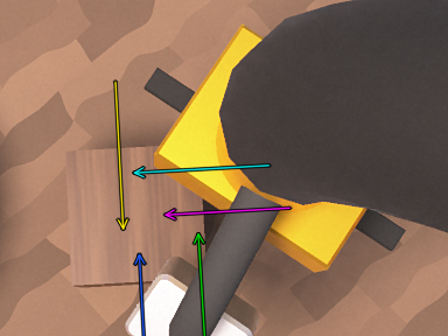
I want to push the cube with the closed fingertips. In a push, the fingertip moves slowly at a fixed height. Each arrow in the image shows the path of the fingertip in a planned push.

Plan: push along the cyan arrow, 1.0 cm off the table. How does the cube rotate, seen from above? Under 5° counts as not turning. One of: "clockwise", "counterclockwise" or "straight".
counterclockwise
